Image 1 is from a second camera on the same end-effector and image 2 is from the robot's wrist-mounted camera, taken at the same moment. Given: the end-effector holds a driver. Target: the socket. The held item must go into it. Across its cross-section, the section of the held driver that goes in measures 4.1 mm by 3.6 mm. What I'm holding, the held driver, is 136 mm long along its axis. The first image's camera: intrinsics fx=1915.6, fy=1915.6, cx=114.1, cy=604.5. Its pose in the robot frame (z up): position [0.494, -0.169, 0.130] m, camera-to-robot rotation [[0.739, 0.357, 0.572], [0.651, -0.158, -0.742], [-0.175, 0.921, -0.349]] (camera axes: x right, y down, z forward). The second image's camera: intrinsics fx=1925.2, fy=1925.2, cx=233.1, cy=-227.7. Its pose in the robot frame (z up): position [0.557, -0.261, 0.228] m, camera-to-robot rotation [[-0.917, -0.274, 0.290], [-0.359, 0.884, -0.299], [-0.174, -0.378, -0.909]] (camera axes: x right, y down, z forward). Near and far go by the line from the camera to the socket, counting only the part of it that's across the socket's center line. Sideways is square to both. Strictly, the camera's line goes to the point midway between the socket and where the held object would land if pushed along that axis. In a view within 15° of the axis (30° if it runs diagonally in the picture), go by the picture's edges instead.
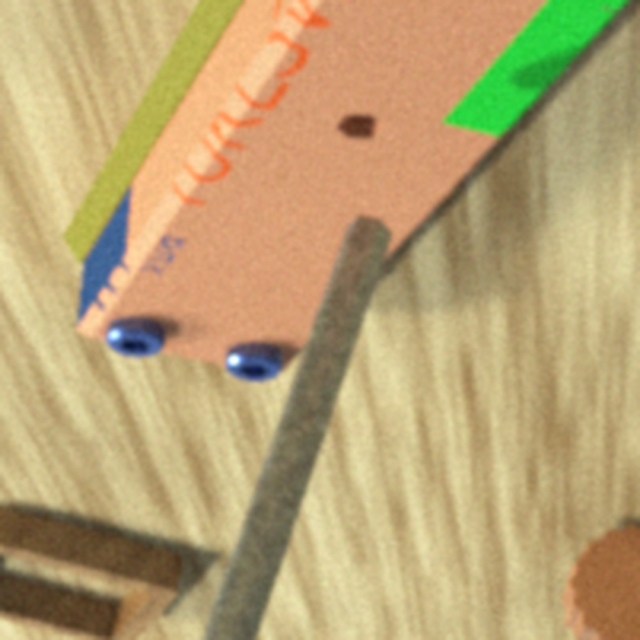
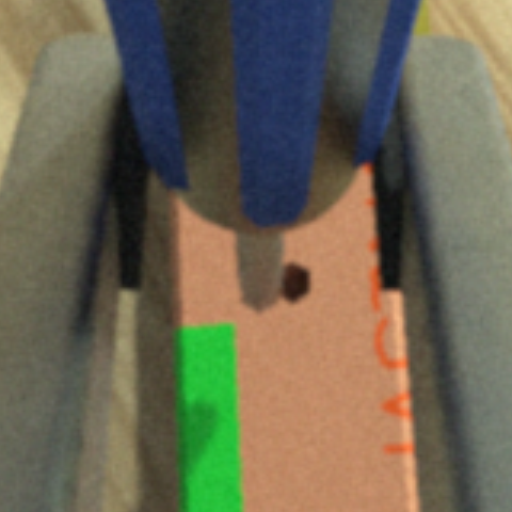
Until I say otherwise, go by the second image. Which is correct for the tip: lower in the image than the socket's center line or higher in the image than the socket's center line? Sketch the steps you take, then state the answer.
Tip at (259, 292), socket at (292, 282)
Gap along the axis ≈ 11.6 mm
Pushed straight in, it lands at (289, 306)
Its miss has a component of 22.3 px down in the image
Scale that way ≈ 9.98 px/mm
Offset = 22.3 / 9.98 = 2.2 mm
Final answer: lower

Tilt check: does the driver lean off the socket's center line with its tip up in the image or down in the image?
down

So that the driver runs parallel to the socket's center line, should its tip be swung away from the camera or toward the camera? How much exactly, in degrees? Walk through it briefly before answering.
Tip at (259, 292)
50 mm back along its center line: (259, 198)
If it were straight, that would be at (81, 208)
The difference has a component of 148.3 px toward the camera
At about 12.73 px/mm, that's 148.3 / 12.73 = 11.6 mm
Its tail end leans asin(11.6 / 50) = 13° that way, so its tip points away from the camera
Final answer: 13 degrees toward
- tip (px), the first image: (370, 228)
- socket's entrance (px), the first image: (359, 126)
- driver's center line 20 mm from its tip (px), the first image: (305, 417)
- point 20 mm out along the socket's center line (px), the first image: (352, 324)
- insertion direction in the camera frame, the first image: [0.07, -0.94, 0.32]
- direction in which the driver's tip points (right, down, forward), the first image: [0.32, -0.86, 0.38]
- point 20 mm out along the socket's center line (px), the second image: (239, 255)
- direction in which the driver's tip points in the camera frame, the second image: [0.01, 0.39, 0.92]
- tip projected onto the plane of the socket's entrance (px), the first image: (374, 114)
